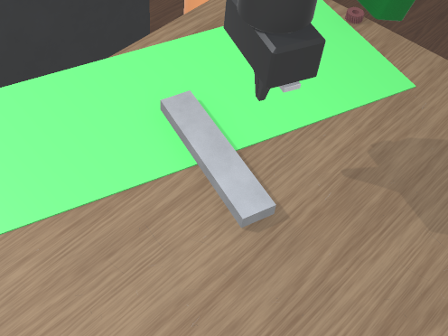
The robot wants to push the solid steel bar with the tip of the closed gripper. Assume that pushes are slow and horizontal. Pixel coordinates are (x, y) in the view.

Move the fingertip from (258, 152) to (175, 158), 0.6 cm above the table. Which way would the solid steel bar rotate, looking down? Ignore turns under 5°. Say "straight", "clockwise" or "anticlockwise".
clockwise
